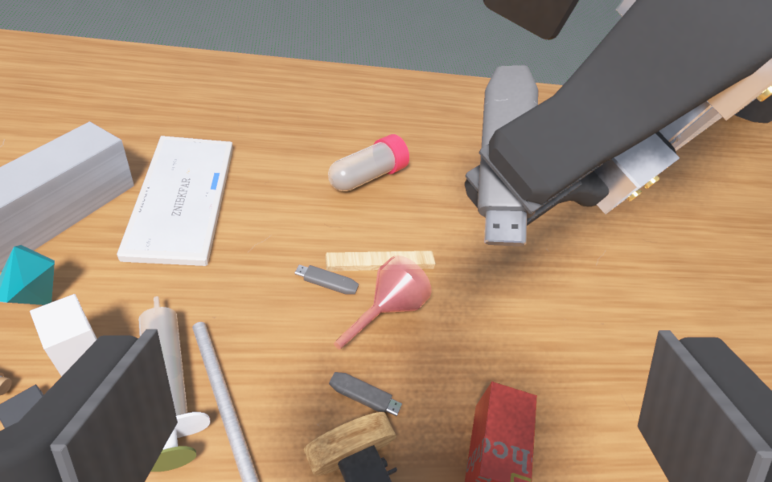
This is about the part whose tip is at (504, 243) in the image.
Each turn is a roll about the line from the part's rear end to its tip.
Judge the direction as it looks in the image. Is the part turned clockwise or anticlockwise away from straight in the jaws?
Anticlockwise
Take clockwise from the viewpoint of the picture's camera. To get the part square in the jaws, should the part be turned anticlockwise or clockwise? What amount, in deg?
Clockwise, 18.9 degrees
